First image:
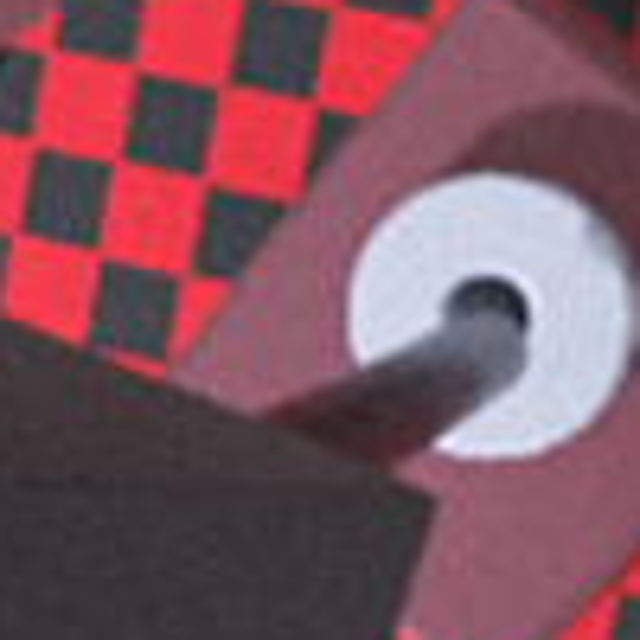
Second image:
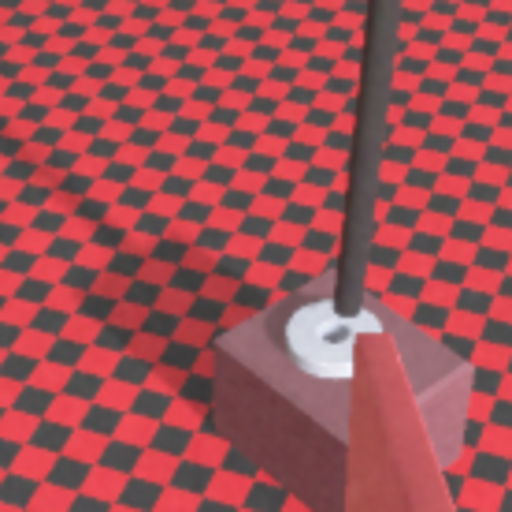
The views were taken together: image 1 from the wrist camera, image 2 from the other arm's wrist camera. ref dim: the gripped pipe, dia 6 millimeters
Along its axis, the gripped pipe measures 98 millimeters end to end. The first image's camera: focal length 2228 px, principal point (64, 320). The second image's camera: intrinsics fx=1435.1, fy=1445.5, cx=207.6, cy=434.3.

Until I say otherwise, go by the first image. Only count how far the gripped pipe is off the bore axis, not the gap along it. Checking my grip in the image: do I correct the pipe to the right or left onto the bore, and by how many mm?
Left, 1 mm
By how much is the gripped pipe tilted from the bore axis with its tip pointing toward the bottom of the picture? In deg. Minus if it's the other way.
-2
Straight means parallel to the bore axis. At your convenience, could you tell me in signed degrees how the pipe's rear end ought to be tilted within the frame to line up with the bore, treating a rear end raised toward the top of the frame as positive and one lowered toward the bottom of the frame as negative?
+2°
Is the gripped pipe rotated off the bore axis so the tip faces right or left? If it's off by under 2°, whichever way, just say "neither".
neither
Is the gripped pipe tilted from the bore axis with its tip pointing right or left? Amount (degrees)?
1° left
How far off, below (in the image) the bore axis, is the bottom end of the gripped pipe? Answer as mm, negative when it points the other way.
2
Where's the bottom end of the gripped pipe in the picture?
(484, 354)
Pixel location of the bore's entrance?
(487, 315)
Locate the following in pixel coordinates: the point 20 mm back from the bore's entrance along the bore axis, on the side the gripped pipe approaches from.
(416, 333)
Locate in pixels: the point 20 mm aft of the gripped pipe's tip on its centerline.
(418, 392)
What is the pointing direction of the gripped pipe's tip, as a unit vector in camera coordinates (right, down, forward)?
[0.37, -0.10, 0.92]
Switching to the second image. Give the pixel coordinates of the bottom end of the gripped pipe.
(347, 308)
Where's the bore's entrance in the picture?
(334, 331)
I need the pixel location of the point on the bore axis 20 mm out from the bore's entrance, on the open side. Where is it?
(338, 255)
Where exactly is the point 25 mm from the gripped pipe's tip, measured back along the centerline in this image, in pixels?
(359, 208)
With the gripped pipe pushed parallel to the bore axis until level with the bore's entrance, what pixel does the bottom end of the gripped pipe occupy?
(345, 329)
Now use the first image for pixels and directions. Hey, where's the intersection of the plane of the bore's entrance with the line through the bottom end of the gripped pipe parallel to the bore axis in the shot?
(502, 348)
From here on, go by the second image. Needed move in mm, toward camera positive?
1 mm
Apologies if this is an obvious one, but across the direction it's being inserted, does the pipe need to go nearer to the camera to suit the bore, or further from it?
nearer
